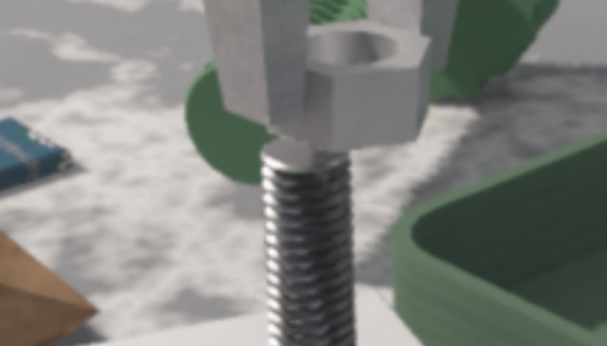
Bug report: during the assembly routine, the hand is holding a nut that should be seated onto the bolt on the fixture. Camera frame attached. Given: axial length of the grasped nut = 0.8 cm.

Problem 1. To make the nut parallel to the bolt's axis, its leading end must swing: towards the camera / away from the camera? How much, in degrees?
2° away
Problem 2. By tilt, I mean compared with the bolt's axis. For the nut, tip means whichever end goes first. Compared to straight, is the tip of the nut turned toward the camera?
Yes
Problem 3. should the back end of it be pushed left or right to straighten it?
left
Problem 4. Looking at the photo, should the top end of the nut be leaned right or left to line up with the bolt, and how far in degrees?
Left, 2°
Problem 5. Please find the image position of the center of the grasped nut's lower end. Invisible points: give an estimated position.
(348,122)
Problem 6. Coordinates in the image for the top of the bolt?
(305,149)
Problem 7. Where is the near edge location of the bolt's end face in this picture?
(306,167)
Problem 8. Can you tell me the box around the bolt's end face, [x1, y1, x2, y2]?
[261, 131, 350, 167]
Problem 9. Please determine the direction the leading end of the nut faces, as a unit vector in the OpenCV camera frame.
[0.00, 0.95, 0.32]
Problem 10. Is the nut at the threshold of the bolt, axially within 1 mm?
no
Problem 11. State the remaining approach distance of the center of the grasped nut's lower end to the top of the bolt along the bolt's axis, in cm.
0.31 cm
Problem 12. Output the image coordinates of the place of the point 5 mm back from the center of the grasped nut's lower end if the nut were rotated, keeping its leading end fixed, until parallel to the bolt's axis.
(347,79)
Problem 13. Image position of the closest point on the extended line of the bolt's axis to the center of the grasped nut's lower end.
(304,122)
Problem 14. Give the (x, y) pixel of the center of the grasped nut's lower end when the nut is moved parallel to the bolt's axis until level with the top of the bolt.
(349,149)
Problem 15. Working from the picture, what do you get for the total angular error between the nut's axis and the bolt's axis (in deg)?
3
